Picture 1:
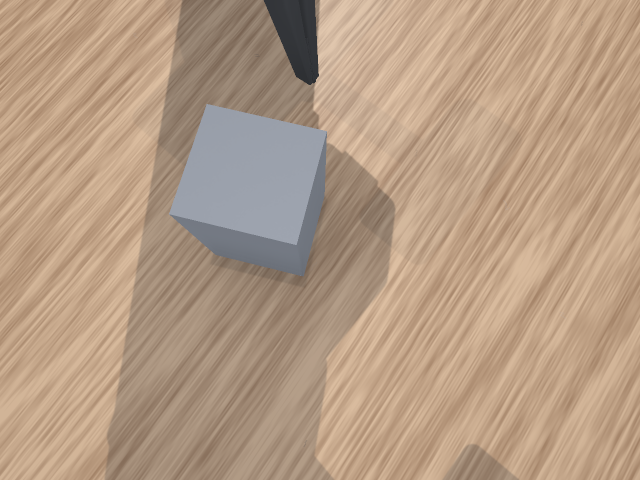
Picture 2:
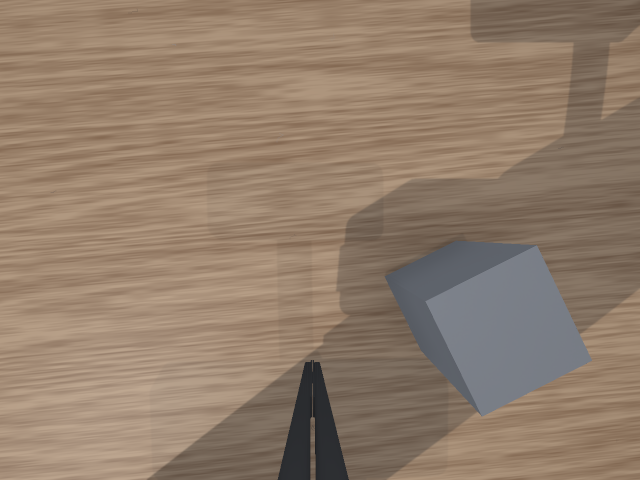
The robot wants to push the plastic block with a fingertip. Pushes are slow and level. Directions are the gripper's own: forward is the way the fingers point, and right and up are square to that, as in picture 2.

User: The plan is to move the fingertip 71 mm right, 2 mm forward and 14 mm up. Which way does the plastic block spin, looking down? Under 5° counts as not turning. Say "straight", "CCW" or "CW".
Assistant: CCW

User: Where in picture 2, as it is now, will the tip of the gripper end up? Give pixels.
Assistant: [460, 337]

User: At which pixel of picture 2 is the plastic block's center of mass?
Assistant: [466, 309]

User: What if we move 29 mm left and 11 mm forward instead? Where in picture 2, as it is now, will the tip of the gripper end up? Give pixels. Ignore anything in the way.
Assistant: [254, 358]

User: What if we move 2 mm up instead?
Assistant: [312, 366]

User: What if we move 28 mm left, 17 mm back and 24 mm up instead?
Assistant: [245, 340]

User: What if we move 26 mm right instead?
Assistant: [367, 368]
